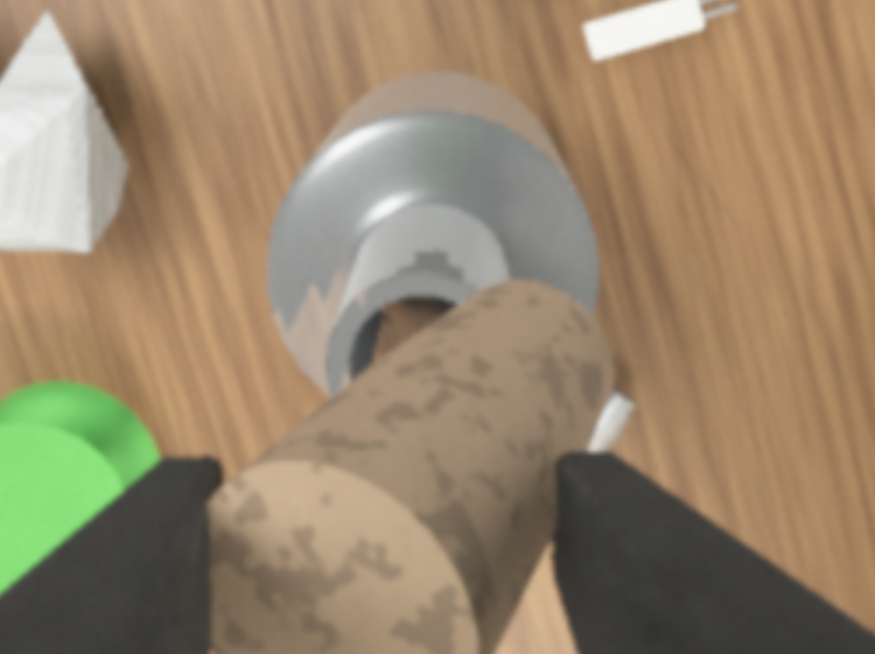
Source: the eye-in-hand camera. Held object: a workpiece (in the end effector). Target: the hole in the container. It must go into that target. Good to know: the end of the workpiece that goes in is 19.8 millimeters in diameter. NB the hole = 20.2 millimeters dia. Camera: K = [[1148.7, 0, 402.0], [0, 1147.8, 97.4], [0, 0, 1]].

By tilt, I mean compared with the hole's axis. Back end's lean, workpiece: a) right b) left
b
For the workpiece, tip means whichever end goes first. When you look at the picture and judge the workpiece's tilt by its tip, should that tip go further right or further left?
The tip should go further left.
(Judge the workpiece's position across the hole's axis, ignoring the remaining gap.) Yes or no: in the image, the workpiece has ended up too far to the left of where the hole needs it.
No
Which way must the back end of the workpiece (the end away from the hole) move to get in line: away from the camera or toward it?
Toward it
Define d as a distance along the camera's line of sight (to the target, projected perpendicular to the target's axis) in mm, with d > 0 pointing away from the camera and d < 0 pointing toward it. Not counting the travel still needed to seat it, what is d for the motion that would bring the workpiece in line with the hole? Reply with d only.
15.5
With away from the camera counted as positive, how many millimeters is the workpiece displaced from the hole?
-15.5 mm
